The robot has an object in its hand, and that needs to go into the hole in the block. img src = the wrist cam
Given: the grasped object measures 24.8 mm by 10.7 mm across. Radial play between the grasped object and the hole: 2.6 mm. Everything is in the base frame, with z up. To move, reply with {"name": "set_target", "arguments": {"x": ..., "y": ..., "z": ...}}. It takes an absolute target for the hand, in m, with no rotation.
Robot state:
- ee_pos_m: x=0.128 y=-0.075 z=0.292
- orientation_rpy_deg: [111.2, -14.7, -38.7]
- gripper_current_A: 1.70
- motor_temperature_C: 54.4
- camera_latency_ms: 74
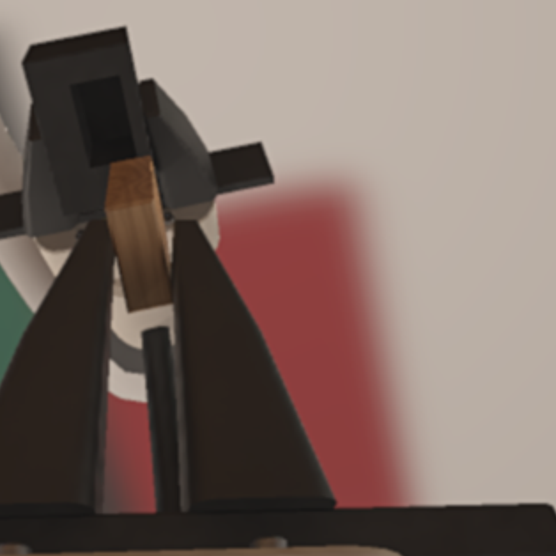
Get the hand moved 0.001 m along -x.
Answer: {"name": "set_target", "arguments": {"x": 0.127, "y": -0.075, "z": 0.292}}
